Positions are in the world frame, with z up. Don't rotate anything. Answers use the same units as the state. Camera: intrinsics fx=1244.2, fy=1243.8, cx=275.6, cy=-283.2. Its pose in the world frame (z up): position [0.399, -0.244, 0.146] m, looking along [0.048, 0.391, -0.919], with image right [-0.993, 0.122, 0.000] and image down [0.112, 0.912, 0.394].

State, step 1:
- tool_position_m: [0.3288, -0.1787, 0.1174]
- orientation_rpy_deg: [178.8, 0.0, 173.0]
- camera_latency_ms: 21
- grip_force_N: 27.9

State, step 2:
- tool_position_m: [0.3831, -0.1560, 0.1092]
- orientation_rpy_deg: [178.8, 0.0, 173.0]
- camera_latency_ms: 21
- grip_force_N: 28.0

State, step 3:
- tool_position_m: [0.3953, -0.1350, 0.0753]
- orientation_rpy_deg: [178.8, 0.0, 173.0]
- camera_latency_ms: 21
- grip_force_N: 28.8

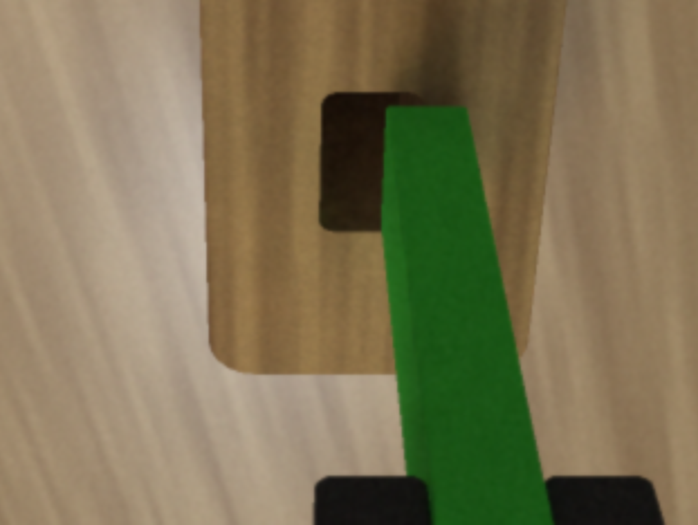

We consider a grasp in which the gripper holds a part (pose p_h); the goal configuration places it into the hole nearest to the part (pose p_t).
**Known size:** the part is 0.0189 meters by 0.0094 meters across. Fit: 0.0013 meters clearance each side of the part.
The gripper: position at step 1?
[0.3288, -0.1787, 0.1174]
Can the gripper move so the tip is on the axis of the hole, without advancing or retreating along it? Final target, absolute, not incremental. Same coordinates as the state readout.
[0.4015, -0.1346, 0.0753]
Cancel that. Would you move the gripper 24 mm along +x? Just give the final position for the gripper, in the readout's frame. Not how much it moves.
[0.4193, -0.1350, 0.0753]
